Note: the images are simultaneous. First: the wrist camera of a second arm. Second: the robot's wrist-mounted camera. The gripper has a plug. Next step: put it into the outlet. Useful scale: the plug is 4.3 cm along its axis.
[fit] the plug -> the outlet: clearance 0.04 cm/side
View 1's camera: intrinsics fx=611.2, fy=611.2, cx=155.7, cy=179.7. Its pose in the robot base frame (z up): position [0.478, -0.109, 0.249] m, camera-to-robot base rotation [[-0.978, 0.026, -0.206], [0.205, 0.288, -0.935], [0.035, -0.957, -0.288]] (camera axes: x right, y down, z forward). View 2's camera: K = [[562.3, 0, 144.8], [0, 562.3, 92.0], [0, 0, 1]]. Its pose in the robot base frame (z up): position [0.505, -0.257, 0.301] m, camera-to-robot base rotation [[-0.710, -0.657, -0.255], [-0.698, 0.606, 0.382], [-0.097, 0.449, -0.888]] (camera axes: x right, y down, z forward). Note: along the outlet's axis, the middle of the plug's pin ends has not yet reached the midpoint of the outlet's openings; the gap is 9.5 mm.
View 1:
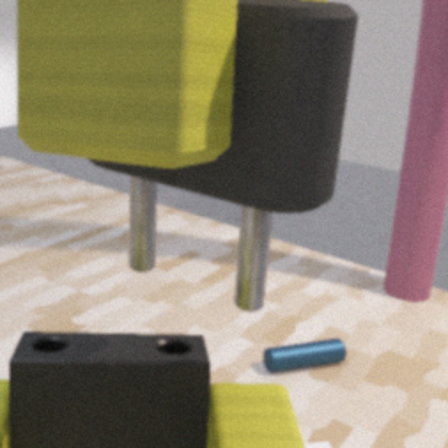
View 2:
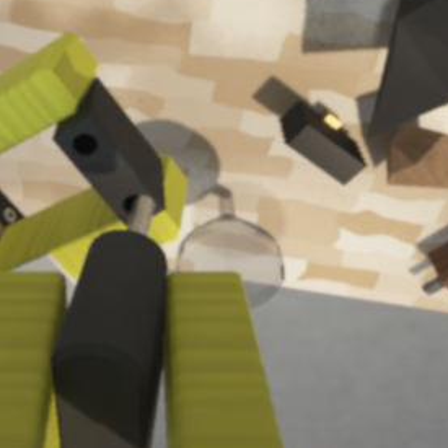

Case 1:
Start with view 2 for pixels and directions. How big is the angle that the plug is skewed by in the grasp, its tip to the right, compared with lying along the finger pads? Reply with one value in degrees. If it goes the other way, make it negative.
10

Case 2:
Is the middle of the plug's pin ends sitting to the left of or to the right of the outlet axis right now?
Right

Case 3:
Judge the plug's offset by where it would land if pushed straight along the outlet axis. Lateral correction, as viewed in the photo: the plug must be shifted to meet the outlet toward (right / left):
Left

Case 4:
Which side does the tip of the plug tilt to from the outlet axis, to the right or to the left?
Right

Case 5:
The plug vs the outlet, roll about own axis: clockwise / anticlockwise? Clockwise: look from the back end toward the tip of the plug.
Clockwise

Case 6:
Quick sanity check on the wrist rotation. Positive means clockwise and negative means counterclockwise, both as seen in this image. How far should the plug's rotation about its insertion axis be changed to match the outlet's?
-35°

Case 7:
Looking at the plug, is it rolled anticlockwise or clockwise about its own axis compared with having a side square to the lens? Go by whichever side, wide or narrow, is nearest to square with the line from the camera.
Anticlockwise

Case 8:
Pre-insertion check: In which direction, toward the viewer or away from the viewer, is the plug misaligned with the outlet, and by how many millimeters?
Away from the viewer, 9.1 mm

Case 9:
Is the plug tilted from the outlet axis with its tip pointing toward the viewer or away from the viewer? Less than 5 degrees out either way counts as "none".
Toward

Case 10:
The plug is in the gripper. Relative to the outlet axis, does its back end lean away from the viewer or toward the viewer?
Away
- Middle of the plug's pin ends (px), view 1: [192, 285]
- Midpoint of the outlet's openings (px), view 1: [112, 345]
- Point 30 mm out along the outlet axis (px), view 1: [115, 151]
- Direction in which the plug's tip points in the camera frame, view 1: [-0.02, 0.94, 0.35]
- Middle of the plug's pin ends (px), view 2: [144, 237]
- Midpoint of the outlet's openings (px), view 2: [110, 176]
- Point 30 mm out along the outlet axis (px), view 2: [102, 265]
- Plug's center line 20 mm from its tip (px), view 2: [127, 312]
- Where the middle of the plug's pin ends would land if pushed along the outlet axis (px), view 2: [144, 211]
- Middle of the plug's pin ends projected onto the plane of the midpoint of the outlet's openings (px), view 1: [190, 344]
